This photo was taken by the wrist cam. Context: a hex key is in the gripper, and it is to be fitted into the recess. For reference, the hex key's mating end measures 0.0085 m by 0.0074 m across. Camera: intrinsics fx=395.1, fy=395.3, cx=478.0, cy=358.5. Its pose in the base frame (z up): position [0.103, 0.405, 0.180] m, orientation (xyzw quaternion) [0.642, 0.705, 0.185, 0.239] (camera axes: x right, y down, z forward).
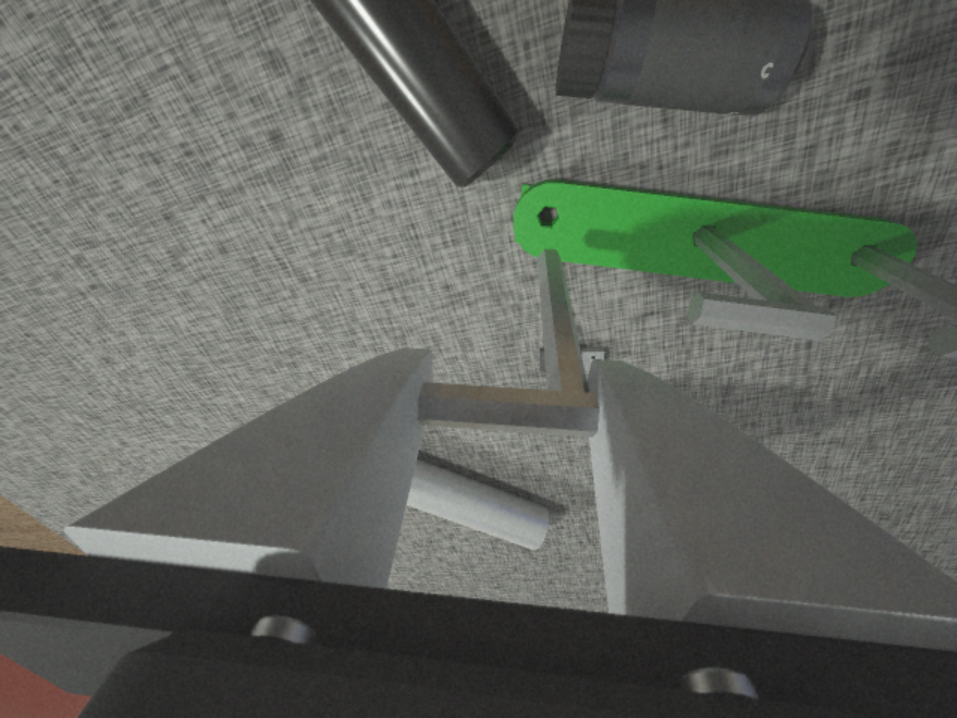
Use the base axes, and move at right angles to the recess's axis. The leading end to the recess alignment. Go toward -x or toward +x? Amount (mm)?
-x, 6.3 mm
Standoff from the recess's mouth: 31.0 mm

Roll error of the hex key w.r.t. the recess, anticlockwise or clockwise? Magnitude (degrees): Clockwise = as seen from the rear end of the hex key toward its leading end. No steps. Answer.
Anticlockwise, 5°
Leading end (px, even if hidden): (549, 258)
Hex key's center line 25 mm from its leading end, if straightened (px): (553, 288)

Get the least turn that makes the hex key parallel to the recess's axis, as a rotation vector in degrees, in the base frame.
[0, 0, 0]
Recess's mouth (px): (548, 217)
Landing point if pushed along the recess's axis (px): (545, 232)

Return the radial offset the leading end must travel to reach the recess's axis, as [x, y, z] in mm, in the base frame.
[-6.3, 0.2, 0.0]

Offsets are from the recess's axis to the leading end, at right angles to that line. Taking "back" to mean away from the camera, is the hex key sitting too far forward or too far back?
too far back

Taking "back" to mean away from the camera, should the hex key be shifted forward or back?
forward
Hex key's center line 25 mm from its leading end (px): (553, 288)
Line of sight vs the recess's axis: 15°

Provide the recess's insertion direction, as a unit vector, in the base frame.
[0.00, 0.00, -1.00]
